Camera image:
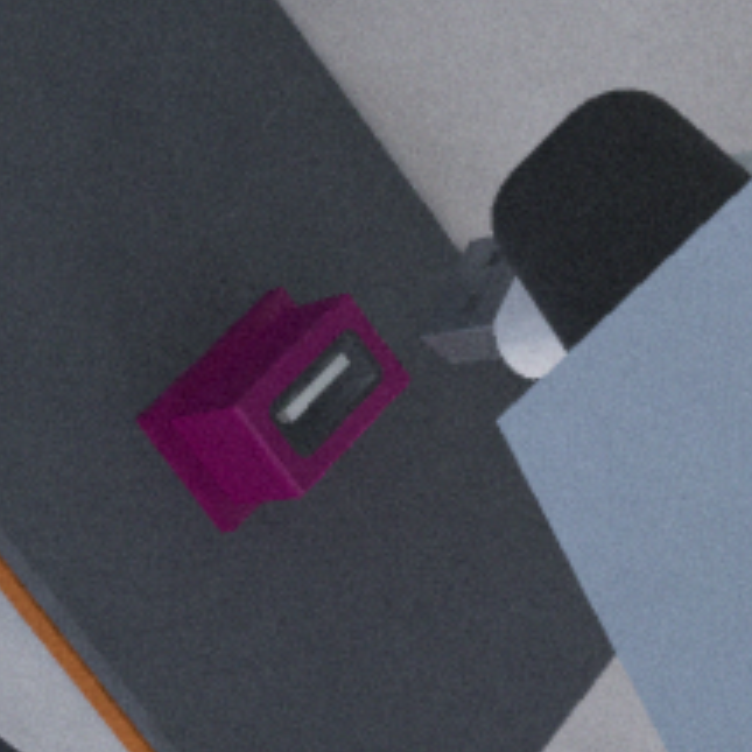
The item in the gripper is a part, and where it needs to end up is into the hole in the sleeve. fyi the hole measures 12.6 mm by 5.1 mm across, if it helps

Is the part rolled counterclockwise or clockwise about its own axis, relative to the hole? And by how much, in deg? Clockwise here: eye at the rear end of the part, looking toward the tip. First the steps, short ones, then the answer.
Across its tip, its midline runs from [444, 287] to [475, 315]
Matched to the hole, that would run from [447, 283] to [472, 320]
So it's rolled about 15° counterclockwise
Answer: 15° counterclockwise
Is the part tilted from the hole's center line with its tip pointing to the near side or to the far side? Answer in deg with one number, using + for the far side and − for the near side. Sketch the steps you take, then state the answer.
If it were straight, the part would be seen about 40° from end-on
It's seen about 41° from end-on
Its rear end leans 41 - 40 = 1° to the far side, so its tip points to the near side
Answer: -1
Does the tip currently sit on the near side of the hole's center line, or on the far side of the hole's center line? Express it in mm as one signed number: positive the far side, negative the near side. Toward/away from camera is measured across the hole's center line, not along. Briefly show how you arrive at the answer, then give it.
Tip at [460, 301], hole at [327, 392]
Gap along the axis ≈ 15.2 mm
Pushed straight in, it lands at [366, 325]
Its miss has a component of 54.5 px to the far side
Scale that way ≈ 7.98 px/mm
Offset = 54.5 / 7.98 = 6.8 mm
Answer: 6.8
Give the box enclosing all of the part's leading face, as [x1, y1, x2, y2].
[418, 238, 500, 365]
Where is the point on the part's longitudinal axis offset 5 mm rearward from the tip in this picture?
[495, 295]
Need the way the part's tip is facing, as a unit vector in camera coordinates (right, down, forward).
[-0.45, 0.15, 0.88]
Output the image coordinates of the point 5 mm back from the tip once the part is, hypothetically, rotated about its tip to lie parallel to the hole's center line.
[494, 293]
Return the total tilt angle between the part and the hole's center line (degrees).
3
